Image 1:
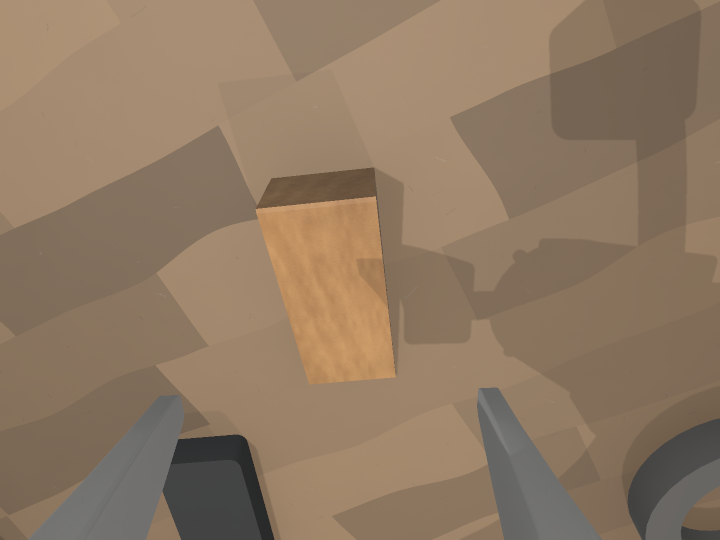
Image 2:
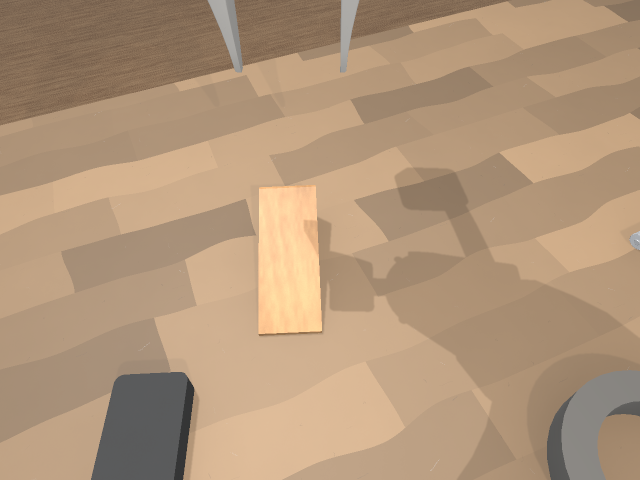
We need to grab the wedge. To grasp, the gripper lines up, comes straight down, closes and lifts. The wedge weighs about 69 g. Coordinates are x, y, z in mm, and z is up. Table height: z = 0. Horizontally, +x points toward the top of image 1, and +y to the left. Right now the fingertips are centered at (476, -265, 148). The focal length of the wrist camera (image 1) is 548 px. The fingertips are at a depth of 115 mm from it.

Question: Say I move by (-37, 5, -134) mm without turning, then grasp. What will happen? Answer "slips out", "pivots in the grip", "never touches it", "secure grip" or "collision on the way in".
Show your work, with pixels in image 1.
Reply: Open fingertips: (270, 273) and (405, 269)
Their height above the table: 15 mm
Way in: clear.
The fingers overlap it by 13 mm from their tips.
Width at the pads: 46 mm
Once gripped, the pads press on it head-on.
Weight: about 69 g
Center of mass: (333, 267), 2 mm horizontally from the middle of where it's gripped
The pads can hold that.
Answer: secure grip

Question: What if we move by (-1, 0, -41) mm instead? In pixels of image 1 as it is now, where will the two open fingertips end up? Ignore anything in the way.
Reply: (226, 309) and (448, 303)

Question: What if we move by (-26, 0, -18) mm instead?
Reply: (217, 438) and (455, 433)

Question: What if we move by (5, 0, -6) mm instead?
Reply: (186, 367) and (475, 360)
